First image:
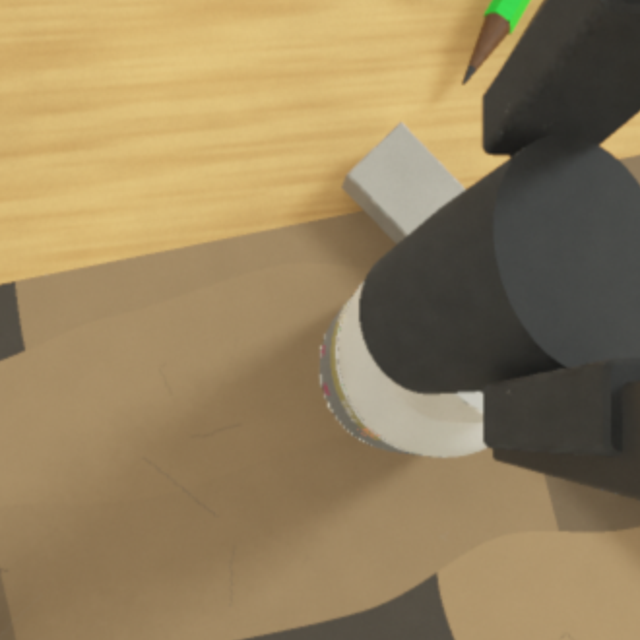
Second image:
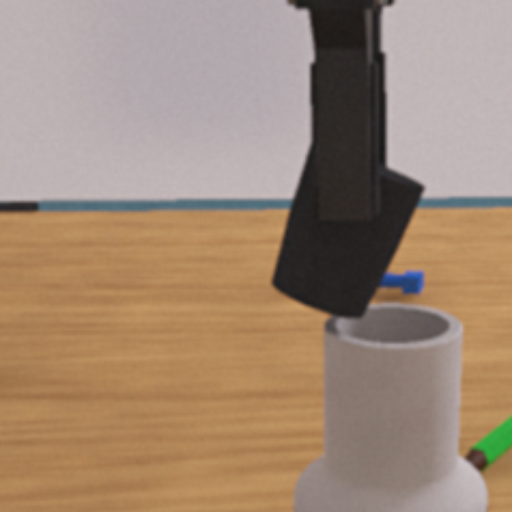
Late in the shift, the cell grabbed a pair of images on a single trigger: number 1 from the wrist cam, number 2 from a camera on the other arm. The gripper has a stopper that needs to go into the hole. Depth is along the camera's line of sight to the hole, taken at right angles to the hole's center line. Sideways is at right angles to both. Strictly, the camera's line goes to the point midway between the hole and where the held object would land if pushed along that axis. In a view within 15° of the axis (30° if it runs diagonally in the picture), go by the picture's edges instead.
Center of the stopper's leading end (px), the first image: (423, 320)
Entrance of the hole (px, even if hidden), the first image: (517, 321)
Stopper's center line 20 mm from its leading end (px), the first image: (504, 288)
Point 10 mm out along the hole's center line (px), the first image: (540, 312)
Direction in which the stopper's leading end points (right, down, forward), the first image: [-0.50, 0.10, 0.86]
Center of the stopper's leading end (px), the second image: (317, 298)
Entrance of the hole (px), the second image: (393, 324)
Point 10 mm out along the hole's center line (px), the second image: (393, 286)
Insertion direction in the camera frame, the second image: [-0.02, 0.96, 0.27]
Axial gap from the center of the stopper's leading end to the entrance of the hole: 6.7 mm
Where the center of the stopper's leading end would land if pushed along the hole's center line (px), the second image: (317, 323)
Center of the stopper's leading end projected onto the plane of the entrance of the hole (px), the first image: (414, 326)
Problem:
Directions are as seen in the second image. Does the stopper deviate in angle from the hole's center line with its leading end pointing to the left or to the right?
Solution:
Left
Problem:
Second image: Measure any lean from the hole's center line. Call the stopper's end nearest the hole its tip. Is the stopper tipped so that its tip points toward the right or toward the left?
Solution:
Its tip points toward the left.
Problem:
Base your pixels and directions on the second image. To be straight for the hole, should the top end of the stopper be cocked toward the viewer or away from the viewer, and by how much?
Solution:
Toward the viewer, 4.0°
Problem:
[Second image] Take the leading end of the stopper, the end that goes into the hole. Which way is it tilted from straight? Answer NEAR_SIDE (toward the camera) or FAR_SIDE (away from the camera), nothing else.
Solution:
NEAR_SIDE
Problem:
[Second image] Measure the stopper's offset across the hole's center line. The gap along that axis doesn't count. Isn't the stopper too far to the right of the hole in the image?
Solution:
No
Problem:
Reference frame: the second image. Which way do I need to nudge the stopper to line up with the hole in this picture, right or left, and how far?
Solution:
Right, 19.0 mm
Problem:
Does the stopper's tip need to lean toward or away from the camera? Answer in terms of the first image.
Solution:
It needs to lean away from the camera.
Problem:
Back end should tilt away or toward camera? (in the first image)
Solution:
toward
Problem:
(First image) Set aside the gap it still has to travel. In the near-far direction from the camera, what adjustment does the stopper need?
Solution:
Move it farther from the camera.
